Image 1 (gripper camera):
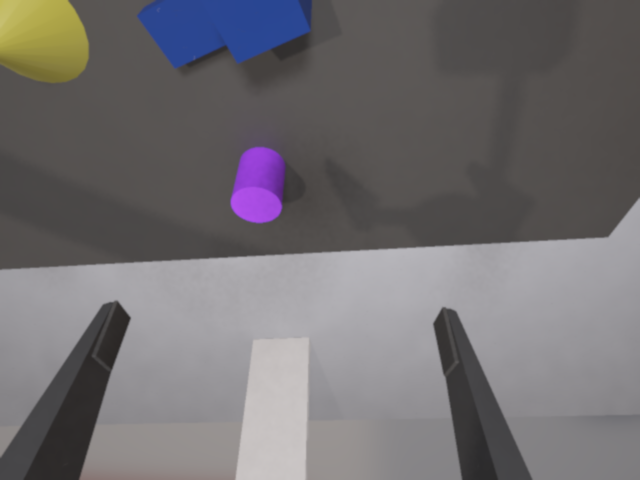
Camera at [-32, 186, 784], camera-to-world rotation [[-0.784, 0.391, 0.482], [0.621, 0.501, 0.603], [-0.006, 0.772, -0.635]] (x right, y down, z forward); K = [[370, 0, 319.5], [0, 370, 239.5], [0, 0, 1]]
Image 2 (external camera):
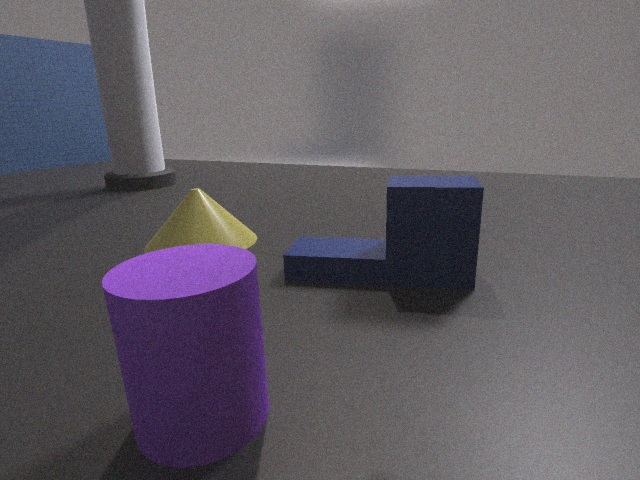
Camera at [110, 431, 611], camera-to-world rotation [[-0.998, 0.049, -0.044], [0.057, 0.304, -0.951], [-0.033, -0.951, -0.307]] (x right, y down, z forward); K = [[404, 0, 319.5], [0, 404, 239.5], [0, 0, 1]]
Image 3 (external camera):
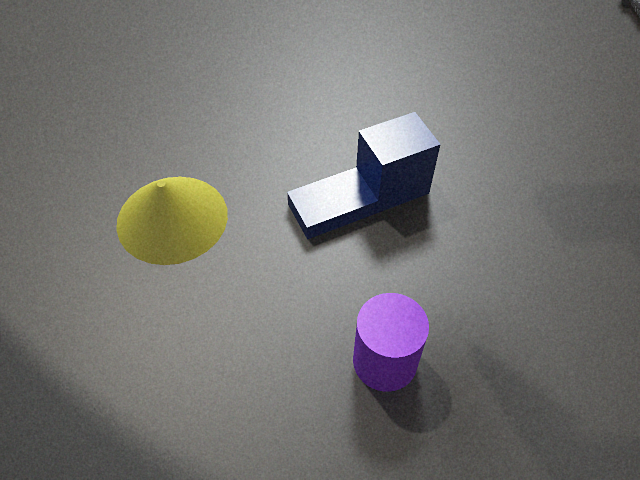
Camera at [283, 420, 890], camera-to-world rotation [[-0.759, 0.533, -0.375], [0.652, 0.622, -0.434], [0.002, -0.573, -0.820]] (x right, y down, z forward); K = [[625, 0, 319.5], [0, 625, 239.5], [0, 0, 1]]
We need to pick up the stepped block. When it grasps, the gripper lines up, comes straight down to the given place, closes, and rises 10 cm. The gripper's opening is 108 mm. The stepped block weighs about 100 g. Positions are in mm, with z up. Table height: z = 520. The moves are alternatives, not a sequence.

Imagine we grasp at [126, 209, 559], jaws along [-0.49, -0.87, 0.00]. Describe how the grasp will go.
The fingers miss it, and close on air.

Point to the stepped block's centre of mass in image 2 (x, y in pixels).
[405, 237]

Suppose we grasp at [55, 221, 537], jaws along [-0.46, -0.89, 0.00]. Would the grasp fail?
No

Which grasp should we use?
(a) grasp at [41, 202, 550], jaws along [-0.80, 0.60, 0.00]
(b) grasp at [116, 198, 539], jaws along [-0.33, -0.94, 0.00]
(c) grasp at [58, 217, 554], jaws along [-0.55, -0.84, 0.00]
(c)

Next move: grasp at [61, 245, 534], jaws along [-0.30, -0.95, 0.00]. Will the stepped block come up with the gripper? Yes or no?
Yes

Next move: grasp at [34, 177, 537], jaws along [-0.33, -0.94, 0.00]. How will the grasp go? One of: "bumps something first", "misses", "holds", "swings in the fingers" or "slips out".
bumps something first

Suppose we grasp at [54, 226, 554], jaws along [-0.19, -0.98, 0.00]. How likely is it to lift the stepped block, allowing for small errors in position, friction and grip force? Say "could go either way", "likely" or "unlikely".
likely

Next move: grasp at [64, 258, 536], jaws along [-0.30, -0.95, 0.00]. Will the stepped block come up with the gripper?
No

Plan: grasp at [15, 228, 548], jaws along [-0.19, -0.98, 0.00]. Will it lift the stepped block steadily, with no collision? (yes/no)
yes

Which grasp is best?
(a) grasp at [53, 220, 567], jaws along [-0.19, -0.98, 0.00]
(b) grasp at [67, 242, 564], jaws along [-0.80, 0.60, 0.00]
(a)
